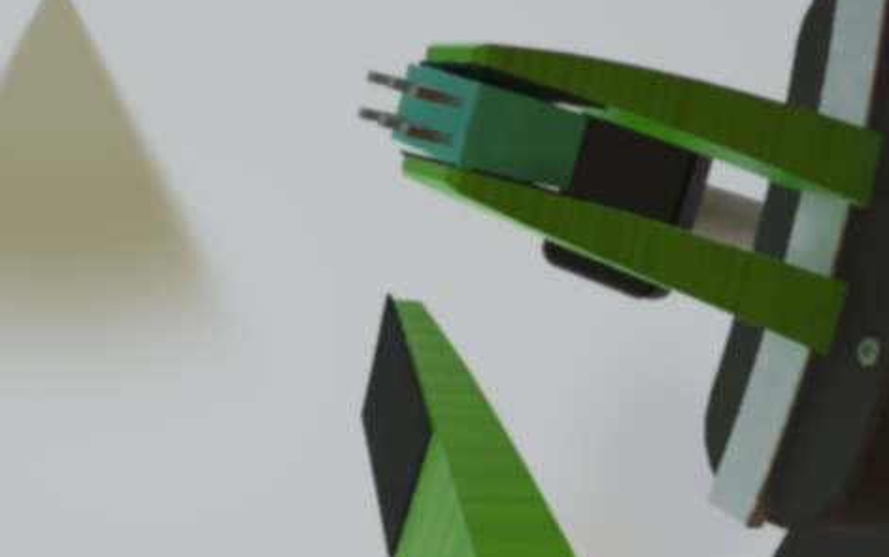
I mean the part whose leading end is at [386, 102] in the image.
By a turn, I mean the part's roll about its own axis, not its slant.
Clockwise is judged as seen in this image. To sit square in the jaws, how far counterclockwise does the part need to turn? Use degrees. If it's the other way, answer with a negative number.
6
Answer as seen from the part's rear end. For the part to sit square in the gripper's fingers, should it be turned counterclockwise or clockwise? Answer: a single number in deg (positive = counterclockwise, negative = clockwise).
-6
